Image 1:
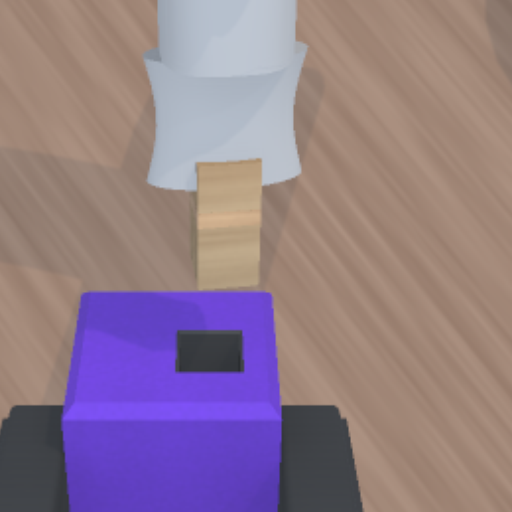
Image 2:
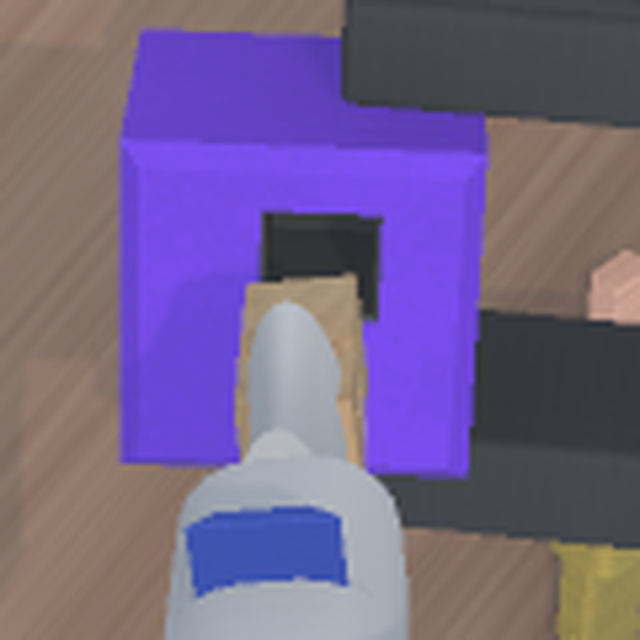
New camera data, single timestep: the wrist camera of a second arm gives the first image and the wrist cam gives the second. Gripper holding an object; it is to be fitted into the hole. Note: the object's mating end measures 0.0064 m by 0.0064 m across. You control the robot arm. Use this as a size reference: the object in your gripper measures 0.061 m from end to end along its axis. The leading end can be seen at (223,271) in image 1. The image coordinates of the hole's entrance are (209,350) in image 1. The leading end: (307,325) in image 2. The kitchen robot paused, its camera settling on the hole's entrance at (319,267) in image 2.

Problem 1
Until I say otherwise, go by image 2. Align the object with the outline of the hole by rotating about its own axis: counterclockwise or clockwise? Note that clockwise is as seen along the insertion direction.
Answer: Clockwise

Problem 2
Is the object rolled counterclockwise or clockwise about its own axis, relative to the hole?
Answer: Counterclockwise

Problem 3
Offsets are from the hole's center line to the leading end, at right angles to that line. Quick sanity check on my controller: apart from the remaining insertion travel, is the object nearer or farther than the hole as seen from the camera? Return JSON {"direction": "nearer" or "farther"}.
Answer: {"direction": "nearer"}

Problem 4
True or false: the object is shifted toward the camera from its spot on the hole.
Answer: True

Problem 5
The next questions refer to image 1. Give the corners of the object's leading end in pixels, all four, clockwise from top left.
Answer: (190,257), (248,252), (258,286), (198,291)

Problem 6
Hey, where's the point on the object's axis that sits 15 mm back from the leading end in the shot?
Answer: (224,146)

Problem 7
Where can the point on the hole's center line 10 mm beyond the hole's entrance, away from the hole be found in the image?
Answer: (209,276)

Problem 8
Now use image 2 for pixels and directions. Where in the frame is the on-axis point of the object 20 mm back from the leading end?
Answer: (296,508)

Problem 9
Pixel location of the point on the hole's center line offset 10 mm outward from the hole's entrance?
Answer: (315,346)

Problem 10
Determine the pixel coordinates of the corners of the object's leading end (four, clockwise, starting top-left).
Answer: (246,281), (355,272), (367,368), (259,377)

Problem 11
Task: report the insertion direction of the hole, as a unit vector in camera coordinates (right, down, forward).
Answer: [0.04, -0.45, 0.89]

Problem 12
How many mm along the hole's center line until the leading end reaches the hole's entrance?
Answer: 10.2 mm

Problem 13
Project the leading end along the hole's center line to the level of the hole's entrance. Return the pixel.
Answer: (312,245)

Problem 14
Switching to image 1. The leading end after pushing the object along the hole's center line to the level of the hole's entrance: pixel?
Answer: (223,347)

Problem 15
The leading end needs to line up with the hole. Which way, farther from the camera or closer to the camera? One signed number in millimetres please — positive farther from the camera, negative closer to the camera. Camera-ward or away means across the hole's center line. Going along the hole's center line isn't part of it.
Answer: -0.5
